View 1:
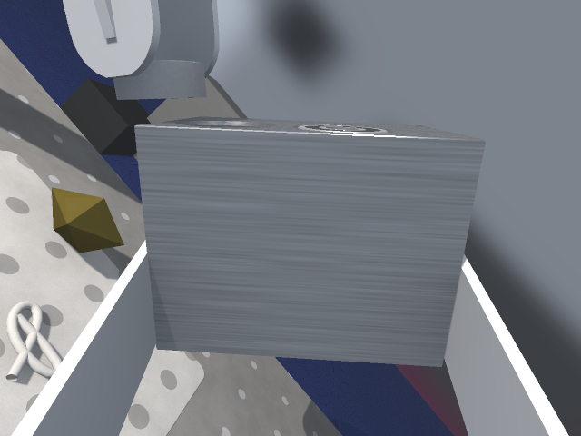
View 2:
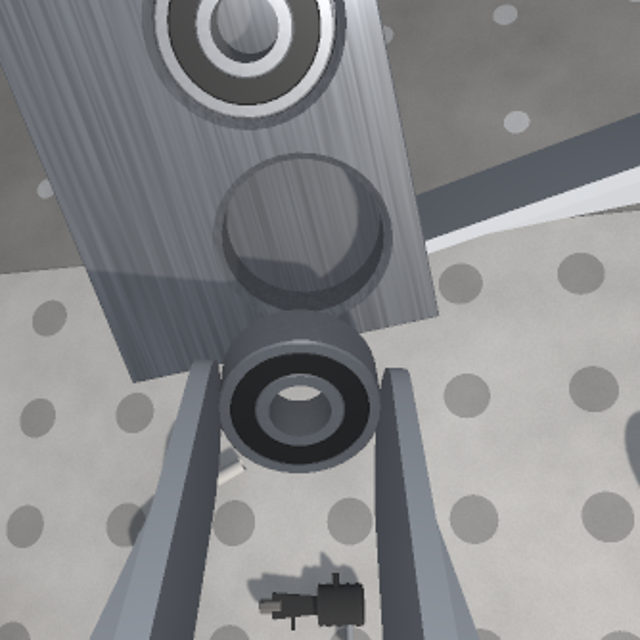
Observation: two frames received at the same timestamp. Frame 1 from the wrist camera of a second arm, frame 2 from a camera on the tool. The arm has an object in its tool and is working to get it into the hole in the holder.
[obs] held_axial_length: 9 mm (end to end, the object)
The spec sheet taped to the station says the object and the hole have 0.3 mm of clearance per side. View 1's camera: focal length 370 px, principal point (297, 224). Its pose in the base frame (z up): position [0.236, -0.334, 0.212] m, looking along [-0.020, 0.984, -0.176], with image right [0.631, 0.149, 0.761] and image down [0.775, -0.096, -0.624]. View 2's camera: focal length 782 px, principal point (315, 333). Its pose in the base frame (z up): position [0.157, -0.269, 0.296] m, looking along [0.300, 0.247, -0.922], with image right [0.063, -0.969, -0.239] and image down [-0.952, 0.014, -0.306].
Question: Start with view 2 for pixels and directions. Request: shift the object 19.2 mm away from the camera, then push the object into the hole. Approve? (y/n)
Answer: No. That move goes the wrong way. Tilt the object's back end 3° towards the camera, pivoting on its leading end. Move the object 19.2 mm towards the camera. Then push it straight in.
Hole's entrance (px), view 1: (227, 123)
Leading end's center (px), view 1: (163, 98)
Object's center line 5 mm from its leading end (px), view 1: (160, 78)
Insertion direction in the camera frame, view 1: [-0.04, 0.95, 0.32]
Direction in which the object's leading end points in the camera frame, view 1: [0.03, 0.94, 0.33]
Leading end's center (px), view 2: (299, 377)
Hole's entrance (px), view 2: (302, 242)
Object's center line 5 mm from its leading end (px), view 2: (299, 396)
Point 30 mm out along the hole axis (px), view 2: (299, 340)
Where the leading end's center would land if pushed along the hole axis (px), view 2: (299, 358)
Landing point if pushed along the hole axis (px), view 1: (165, 120)
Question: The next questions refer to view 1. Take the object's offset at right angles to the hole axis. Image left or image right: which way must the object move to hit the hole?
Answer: Image right
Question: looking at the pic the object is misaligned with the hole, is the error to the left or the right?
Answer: to the left
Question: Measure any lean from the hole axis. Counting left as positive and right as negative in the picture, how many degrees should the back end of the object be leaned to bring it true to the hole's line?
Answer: -4°
